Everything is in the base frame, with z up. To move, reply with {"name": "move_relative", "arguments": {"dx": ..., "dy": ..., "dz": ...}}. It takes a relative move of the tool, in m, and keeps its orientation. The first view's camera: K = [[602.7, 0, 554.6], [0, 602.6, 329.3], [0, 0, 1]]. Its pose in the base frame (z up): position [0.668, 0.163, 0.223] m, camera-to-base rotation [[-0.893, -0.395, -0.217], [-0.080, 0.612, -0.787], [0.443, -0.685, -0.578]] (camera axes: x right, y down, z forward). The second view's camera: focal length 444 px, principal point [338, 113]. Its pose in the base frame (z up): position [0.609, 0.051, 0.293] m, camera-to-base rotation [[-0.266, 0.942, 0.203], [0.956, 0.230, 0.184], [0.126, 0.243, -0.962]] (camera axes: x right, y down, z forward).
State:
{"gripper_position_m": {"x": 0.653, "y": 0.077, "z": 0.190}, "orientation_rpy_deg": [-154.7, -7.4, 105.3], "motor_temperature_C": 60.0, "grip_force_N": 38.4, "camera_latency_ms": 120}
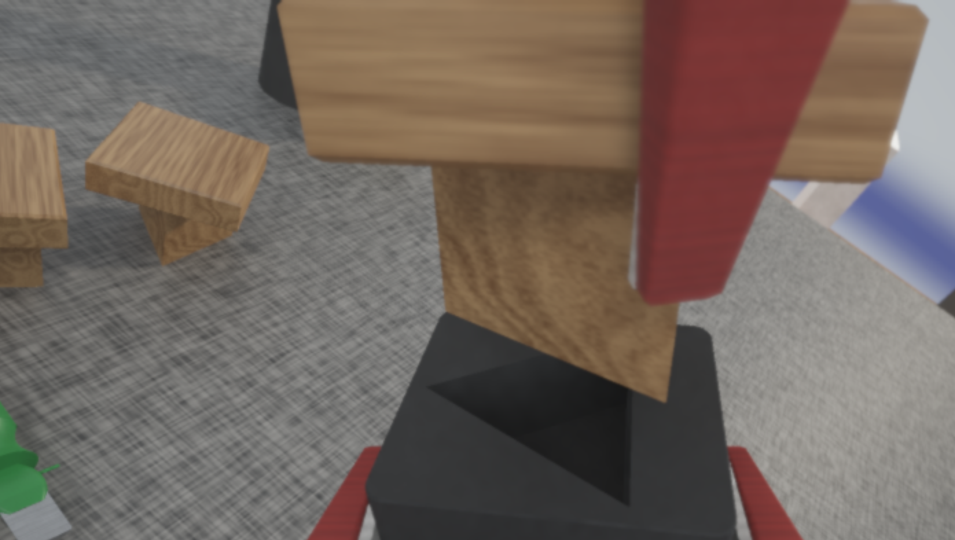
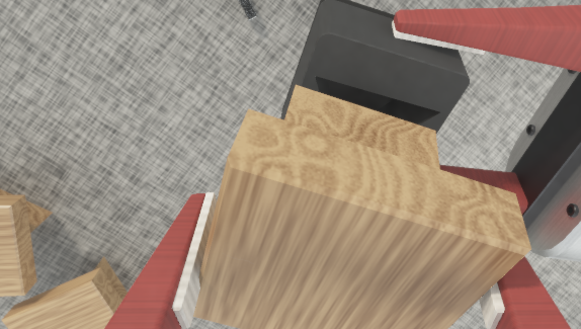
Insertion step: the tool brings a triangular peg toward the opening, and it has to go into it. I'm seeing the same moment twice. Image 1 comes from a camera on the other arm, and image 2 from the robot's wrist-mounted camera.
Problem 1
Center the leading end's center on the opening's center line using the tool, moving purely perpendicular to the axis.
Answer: {"name": "move_relative", "arguments": {"dx": 0.003, "dy": 0.006, "dz": -0.002}}
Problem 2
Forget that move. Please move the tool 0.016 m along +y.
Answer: {"name": "move_relative", "arguments": {"dx": 0.000, "dy": 0.016, "dz": 0.000}}
